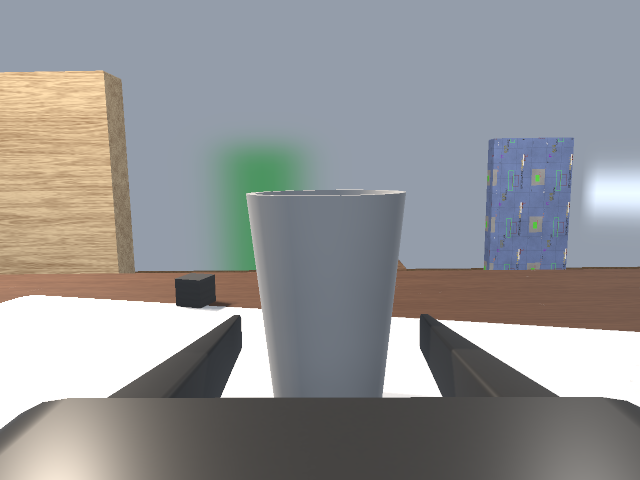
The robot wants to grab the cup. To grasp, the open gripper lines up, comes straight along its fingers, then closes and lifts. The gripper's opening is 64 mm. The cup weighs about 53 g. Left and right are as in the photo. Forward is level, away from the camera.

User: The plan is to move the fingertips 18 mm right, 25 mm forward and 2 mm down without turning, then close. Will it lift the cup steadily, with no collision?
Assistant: No.

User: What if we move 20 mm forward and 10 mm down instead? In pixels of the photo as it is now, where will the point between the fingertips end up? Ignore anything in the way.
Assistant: (329, 336)

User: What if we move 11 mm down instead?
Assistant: (330, 359)

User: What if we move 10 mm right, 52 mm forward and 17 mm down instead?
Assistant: (349, 328)

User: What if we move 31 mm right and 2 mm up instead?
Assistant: (415, 324)
